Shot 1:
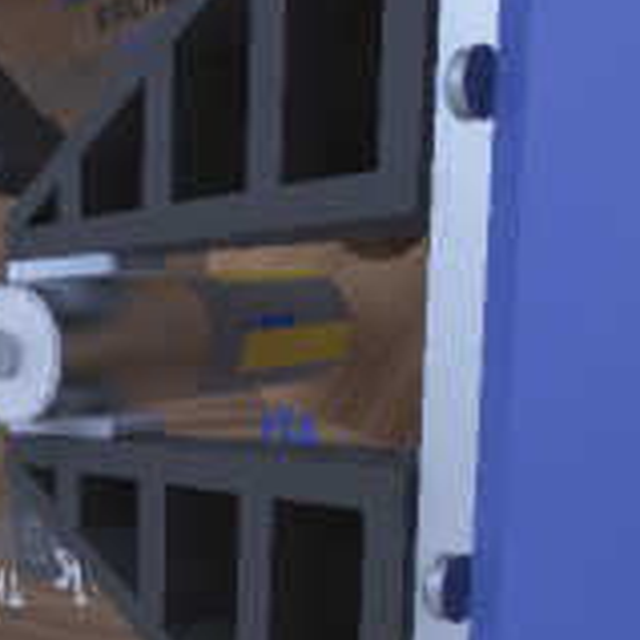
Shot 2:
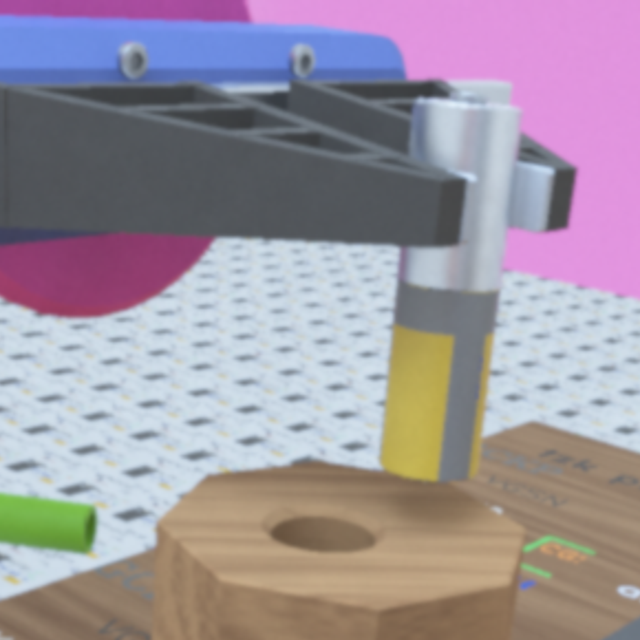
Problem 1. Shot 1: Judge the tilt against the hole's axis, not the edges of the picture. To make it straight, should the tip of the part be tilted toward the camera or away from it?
The tip should be tilted 2.2° toward the camera.
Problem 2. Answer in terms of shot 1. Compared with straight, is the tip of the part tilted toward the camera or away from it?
The tip is tilted 2.2° away from the camera.
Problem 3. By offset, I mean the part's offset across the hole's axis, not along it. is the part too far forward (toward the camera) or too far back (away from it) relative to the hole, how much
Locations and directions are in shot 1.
too far back, 4 mm
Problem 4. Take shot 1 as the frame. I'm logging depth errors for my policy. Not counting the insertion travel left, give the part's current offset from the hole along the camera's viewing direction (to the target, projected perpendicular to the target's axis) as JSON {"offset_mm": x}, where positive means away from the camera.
{"offset_mm": 4}
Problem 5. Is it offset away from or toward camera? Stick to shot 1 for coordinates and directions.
Away
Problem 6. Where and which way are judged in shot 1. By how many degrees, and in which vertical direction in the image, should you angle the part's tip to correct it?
1.9° down
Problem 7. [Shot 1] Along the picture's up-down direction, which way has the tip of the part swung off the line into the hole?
Upward
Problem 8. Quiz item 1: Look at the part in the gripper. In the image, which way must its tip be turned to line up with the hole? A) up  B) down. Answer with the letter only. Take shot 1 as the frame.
B
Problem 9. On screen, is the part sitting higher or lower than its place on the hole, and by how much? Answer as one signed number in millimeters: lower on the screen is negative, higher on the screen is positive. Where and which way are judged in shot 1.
-15 mm
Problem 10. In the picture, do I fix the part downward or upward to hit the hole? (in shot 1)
Fix it upward in the picture.
